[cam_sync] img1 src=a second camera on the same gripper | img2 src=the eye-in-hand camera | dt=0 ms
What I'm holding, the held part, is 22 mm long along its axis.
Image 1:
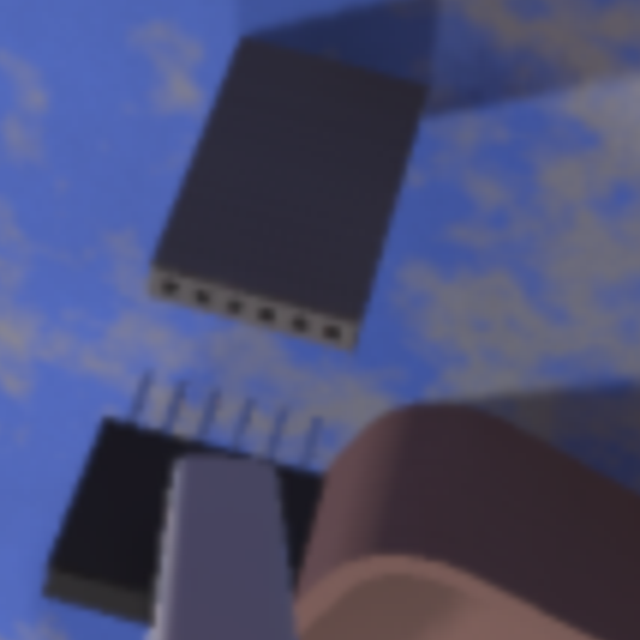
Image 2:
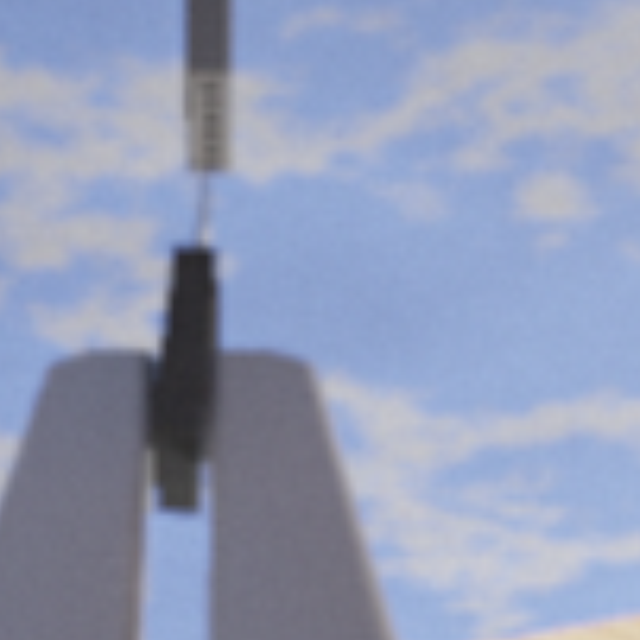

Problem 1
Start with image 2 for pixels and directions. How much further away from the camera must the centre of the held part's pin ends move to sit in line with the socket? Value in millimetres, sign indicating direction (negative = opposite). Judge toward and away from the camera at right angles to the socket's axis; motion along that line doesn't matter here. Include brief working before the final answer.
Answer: Image 2: tip at (207, 217), socket at (209, 127)
Image 1: tip at (233, 397), socket at (251, 311)
Let g be the gap along the axis, d the offset away from image 2's camera, and s the offset to the right in image 2
s ≈ 0.0 mm
In image 2 it looks 7.2 mm out along the axis: 0.86 g + 0.51 d = 7.2
In image 1 it looks 0.8 mm across the axis (right is positive): -1.0 d + 0.08 s = 0.8
Solving: g = 8.8 mm, d = -0.8 mm
=> +0.8
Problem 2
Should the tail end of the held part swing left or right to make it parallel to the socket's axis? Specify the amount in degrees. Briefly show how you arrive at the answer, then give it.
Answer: Tip at (207, 217)
20 mm back along its center line: (178, 453)
If it were straight, that would be at (205, 455)
The difference has a component of 27.0 px left
At about 13.51 px/mm, that's 27.0 / 13.51 = 2.0 mm
Its tail end leans asin(2.0 / 20) = 6° that way, so its tip points right
=> Right, 6°
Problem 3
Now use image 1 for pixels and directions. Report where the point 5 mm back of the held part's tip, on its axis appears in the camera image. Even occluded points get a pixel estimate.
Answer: (217, 443)
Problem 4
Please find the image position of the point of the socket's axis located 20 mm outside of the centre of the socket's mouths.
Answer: (183, 510)
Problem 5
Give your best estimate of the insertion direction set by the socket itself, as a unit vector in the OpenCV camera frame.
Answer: [0.23, -0.65, 0.73]
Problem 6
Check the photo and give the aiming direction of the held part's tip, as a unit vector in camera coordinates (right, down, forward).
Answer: [0.20, -0.57, 0.79]
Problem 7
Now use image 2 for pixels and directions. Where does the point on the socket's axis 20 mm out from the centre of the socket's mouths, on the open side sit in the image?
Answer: (206, 350)
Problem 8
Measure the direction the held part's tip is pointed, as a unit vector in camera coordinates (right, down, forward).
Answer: [0.10, -0.83, 0.56]
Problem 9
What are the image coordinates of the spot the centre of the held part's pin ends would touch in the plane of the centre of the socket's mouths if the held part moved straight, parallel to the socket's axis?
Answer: (208, 122)
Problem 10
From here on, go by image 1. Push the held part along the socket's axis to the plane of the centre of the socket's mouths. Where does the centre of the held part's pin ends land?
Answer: (261, 313)
